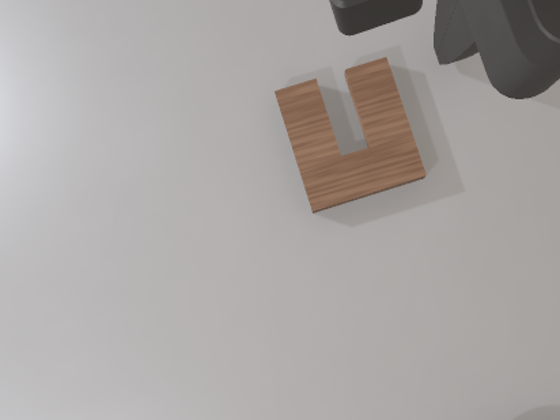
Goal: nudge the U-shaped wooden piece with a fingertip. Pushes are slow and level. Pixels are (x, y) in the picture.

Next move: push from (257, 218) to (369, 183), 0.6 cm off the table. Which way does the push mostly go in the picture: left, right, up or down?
right

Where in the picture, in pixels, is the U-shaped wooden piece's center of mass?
(350, 139)

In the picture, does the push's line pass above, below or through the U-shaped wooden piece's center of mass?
Below it

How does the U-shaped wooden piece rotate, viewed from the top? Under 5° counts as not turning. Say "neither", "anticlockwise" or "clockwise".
anticlockwise
